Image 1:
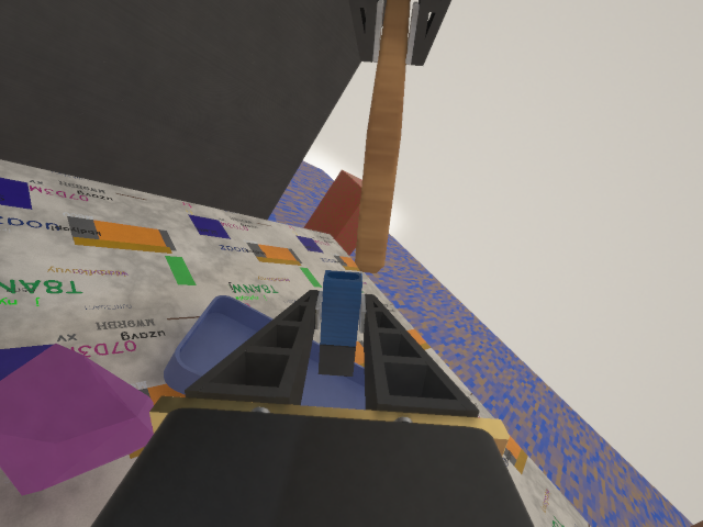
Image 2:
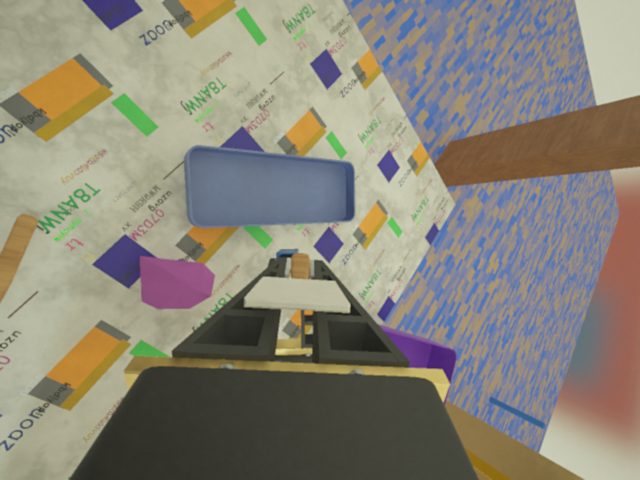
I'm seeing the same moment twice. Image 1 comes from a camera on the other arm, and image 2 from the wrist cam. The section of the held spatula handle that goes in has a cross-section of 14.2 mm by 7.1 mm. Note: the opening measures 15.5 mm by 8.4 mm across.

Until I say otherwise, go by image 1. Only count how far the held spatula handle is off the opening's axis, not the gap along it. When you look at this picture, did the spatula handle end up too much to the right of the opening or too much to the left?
right
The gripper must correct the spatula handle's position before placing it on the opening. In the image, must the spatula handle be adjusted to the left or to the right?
To the left
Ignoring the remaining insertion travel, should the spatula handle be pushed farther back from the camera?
No.
